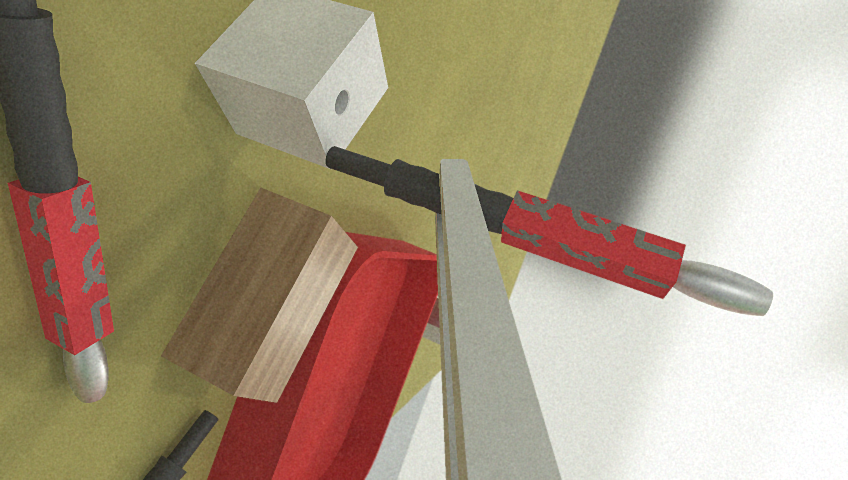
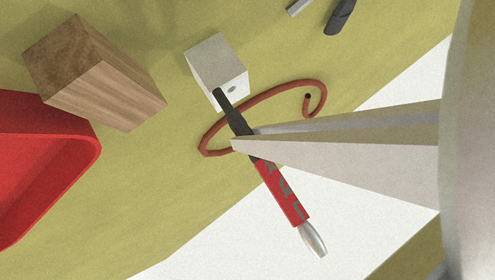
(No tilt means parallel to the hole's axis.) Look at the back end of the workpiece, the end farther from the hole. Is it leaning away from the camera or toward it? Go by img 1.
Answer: Away
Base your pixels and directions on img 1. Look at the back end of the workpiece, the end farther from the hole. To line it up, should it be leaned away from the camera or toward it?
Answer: Toward it
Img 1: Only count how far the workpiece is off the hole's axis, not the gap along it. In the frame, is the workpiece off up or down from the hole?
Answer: down
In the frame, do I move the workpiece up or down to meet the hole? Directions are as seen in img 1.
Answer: up
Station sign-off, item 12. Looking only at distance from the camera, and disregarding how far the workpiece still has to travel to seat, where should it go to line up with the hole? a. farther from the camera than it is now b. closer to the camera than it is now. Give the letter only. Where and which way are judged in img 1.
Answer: b
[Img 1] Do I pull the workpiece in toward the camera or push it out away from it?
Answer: Pull it in toward the camera, 2.1 mm.
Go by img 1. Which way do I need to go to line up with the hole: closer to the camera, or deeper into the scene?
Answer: Closer to the camera.
